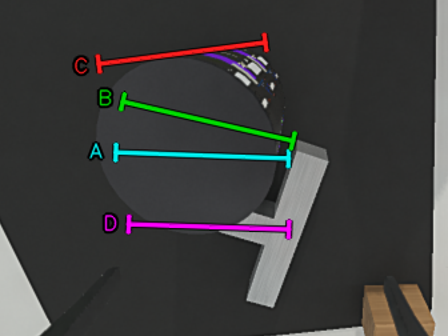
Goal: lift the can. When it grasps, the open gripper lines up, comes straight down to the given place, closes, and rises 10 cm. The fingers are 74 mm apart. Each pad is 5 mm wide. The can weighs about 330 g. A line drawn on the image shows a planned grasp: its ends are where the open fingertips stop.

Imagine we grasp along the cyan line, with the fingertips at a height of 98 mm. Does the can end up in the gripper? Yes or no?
Yes
